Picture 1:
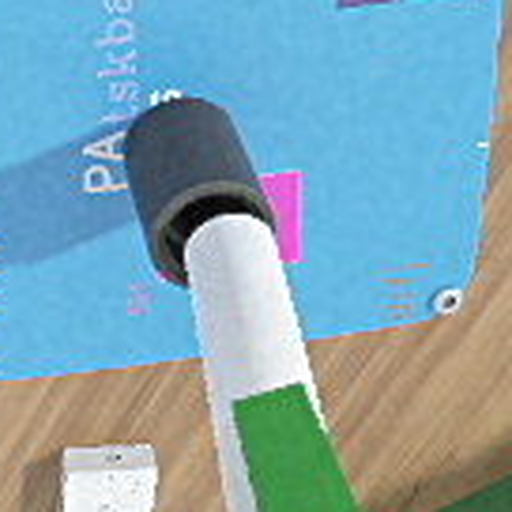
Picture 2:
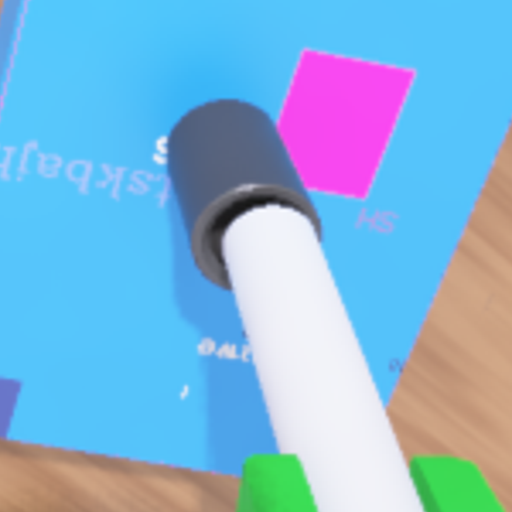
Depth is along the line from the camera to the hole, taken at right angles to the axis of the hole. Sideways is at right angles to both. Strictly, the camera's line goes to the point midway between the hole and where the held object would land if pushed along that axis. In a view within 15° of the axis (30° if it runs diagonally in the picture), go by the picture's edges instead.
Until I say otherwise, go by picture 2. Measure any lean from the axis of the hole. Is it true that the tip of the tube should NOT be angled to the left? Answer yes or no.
no

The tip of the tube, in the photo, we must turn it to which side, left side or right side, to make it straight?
left

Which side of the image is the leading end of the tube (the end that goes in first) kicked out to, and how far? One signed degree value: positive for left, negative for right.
-2°

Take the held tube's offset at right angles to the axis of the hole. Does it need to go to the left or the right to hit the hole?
left

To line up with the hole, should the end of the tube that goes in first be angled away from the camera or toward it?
away

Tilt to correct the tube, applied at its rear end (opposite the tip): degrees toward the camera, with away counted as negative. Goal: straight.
4°

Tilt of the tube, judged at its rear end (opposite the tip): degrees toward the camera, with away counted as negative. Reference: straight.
-4°

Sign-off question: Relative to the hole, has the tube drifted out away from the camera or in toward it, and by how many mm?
In toward the camera, 1.3 mm

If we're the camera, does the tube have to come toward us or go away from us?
away from us
